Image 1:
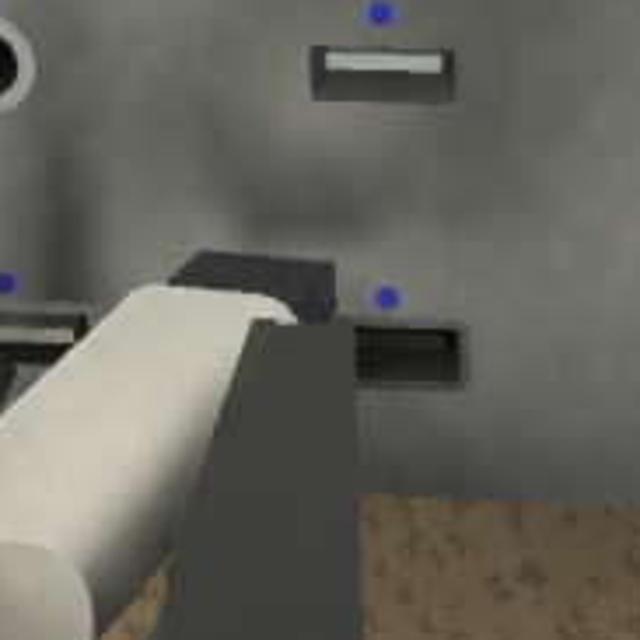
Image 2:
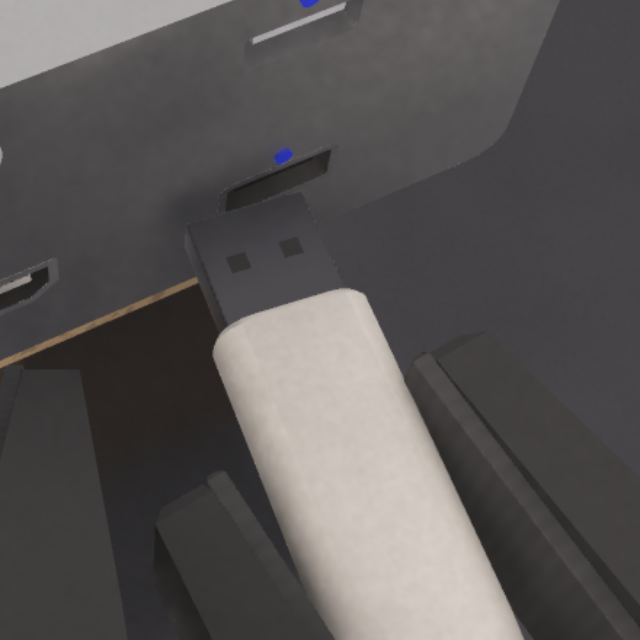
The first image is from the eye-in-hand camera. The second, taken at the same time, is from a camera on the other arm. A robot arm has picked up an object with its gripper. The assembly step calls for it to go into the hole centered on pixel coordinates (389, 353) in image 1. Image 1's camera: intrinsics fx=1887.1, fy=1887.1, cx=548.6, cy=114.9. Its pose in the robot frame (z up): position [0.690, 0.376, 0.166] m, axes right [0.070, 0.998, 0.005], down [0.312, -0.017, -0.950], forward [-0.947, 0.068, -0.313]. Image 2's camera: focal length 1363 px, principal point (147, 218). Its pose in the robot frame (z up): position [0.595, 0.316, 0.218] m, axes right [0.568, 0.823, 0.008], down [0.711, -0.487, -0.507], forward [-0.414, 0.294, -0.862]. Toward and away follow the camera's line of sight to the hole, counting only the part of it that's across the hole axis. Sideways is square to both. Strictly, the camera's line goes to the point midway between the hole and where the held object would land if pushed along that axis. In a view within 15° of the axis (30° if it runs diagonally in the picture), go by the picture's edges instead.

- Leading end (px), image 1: (268, 279)
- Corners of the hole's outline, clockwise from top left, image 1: (317, 324), (460, 329), (460, 382), (319, 376)
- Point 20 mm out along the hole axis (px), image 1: (347, 464)
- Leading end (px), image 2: (242, 217)
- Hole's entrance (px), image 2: (277, 182)
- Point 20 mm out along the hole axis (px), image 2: (373, 333)
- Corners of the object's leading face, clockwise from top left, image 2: (184, 222), (301, 189), (296, 213), (183, 245)
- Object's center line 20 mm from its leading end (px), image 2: (319, 398)
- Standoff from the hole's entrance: 0.0070 m
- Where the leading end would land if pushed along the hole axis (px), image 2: (209, 163)
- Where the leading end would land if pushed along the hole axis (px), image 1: (286, 248)
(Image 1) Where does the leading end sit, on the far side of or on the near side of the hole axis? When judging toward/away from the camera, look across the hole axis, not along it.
Near side
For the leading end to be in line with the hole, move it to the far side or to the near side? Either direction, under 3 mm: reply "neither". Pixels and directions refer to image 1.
Far side
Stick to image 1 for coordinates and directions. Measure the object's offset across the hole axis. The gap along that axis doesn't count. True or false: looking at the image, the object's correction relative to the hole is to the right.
True
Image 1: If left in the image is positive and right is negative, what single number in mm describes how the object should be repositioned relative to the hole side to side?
-12.0 mm
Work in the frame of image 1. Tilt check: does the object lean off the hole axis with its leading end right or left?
Right
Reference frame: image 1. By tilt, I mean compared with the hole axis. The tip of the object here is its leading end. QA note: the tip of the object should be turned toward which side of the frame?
Left
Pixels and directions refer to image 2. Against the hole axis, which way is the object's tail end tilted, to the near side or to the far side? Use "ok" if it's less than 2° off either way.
Near side
